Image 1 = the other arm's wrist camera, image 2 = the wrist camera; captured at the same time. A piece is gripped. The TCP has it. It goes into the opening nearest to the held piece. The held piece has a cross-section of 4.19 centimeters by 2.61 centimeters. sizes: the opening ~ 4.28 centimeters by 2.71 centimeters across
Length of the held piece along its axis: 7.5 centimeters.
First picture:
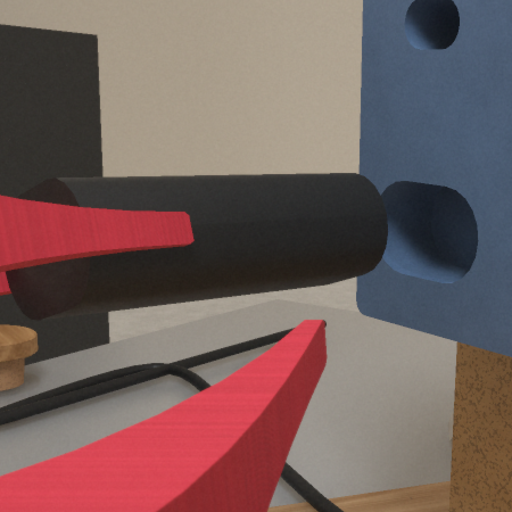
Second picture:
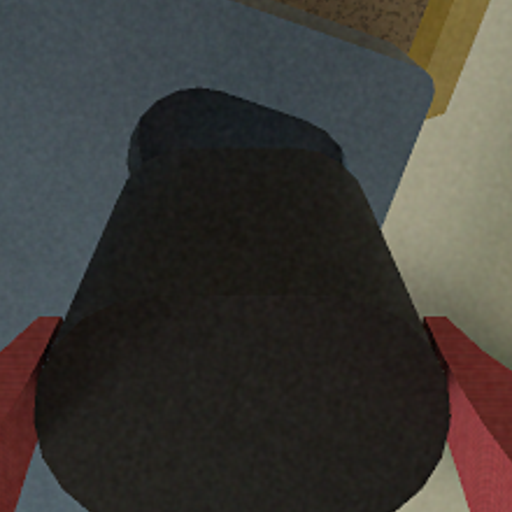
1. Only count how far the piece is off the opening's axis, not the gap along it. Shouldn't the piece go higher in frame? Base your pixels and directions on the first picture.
No
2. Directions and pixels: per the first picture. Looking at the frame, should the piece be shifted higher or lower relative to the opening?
Lower
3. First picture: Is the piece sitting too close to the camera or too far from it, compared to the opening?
Too far
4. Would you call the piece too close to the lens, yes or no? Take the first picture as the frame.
No
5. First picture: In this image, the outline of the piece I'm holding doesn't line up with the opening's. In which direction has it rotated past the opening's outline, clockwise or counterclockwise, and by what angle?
Counterclockwise, 19°.
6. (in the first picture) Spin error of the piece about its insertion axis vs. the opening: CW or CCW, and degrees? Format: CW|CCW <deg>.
CCW 19
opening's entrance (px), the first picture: (423, 231)
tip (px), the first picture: (335, 230)
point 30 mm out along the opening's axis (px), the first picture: (340, 238)
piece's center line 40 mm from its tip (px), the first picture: (198, 240)
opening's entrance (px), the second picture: (240, 175)
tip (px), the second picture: (242, 227)
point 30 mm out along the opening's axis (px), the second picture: (239, 214)
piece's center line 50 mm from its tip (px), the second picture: (242, 333)
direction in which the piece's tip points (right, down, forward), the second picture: [0.00, -0.35, 0.94]
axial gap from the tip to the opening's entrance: 30.7 mm
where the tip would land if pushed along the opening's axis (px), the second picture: (242, 185)
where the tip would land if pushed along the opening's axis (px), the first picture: (421, 224)
